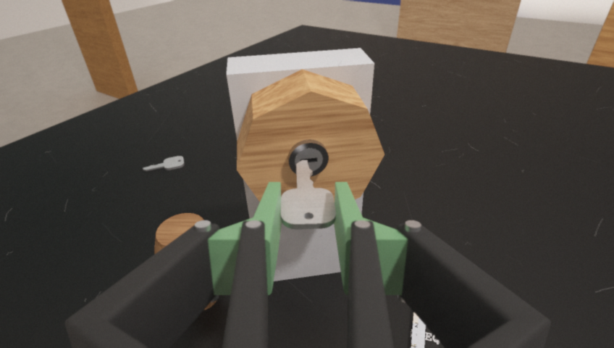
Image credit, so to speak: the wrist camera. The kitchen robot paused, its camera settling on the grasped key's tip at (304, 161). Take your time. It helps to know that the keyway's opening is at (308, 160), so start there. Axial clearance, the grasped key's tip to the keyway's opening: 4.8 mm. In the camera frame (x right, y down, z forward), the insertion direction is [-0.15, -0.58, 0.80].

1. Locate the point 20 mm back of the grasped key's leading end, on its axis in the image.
(306, 187)

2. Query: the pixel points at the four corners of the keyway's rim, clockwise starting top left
(300, 159), (317, 157), (317, 161), (300, 163)

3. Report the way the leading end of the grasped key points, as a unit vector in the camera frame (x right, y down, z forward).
[-0.05, -0.59, 0.81]

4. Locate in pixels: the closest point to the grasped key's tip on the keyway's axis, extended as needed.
(310, 165)

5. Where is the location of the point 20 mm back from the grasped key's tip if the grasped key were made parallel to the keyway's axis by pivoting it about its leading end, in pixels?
(311, 186)

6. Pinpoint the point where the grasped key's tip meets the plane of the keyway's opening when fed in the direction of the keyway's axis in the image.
(303, 156)

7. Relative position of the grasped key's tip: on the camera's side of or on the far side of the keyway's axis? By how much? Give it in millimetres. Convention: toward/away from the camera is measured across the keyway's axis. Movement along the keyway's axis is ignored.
3.2 mm to the camera's side

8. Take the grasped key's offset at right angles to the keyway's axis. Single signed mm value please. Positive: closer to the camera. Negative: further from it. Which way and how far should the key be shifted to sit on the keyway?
-3.2
